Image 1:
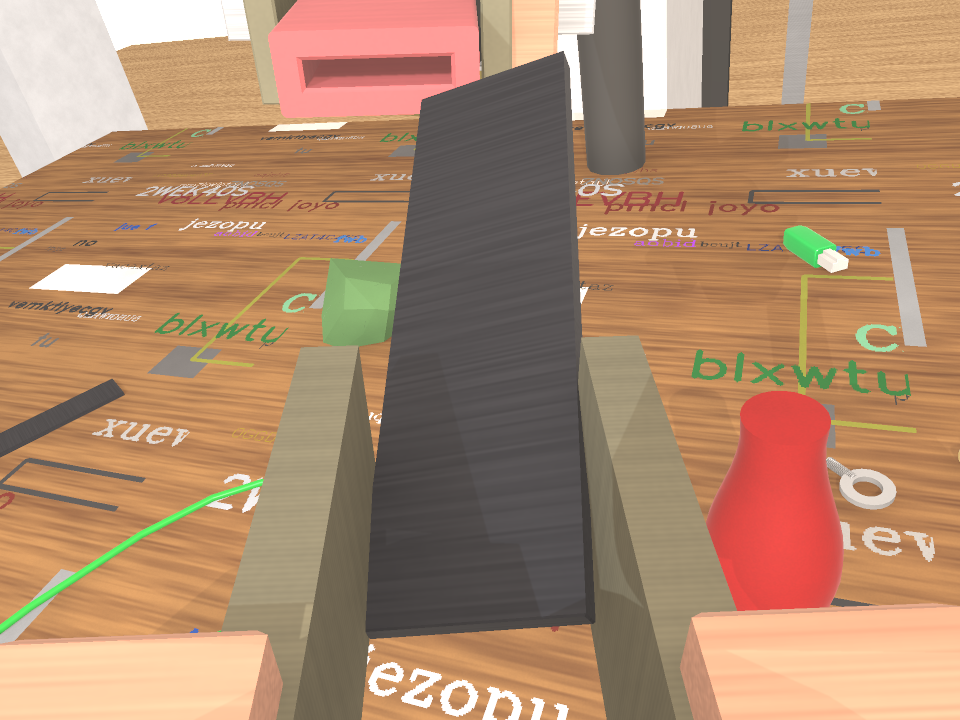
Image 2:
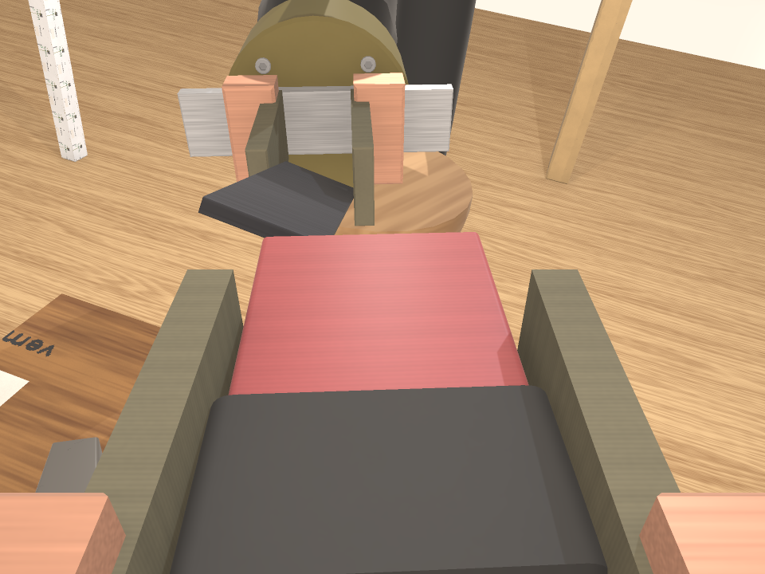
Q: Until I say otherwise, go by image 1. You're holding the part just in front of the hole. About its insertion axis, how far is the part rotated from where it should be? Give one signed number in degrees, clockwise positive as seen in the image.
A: -22°
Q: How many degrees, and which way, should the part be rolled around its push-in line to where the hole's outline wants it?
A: 22° clockwise.
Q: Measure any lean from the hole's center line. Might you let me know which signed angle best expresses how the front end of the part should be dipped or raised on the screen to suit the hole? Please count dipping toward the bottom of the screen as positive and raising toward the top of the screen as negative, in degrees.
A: +20°
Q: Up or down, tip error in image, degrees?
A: Up 20°
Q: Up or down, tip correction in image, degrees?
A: Down 20°
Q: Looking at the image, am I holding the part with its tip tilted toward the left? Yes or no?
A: No
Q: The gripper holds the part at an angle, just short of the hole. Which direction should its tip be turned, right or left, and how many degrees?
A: Left, 3 degrees
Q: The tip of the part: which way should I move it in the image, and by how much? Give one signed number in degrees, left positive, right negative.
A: 3°
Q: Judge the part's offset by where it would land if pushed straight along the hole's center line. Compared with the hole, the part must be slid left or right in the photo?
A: Left
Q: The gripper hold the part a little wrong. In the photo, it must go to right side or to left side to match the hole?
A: Left side
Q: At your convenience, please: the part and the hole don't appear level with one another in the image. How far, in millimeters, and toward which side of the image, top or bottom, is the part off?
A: Toward the top, 1.7 mm
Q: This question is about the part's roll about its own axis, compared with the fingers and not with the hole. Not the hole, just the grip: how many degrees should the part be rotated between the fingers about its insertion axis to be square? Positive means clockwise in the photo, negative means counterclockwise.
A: 22°
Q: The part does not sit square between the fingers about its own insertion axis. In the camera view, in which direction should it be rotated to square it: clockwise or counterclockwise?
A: Clockwise
